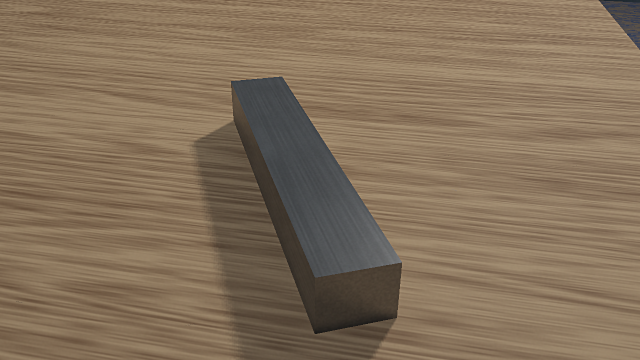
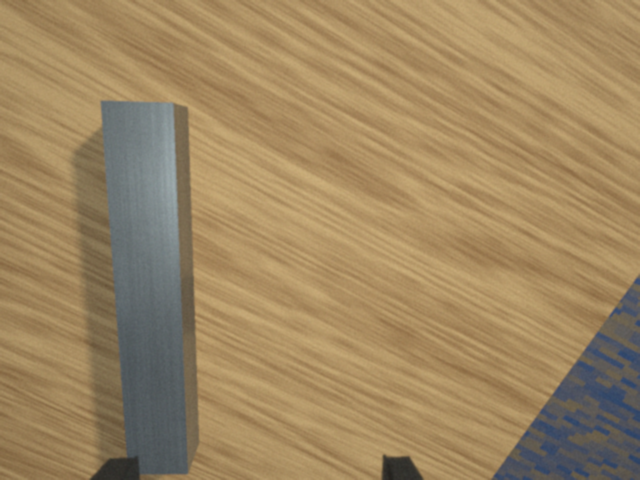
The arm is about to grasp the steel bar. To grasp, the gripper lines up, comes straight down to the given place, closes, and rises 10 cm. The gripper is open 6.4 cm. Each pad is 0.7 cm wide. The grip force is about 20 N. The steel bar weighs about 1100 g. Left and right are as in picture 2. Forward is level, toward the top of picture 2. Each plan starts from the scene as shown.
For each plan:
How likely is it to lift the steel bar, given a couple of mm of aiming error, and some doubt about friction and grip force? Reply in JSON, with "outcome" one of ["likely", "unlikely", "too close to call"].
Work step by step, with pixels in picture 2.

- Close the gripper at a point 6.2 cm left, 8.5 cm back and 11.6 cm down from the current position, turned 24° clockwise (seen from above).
Open fingertips: [118, 433] and [226, 472]
Their height above the table: 0.8 cm
Way in: clear.
The fingers overlap it by 1.7 cm from their tips.
They meet a corner or a slope.
That's too steep for friction to hold.
Answer: {"outcome": "unlikely"}

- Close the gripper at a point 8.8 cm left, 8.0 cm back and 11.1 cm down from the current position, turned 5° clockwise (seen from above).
Open fingertips: [63, 447] and [183, 456]
Their height above the table: 1.2 cm
Way in: a finger hits the steel bar at [177, 467].
Answer: {"outcome": "unlikely"}
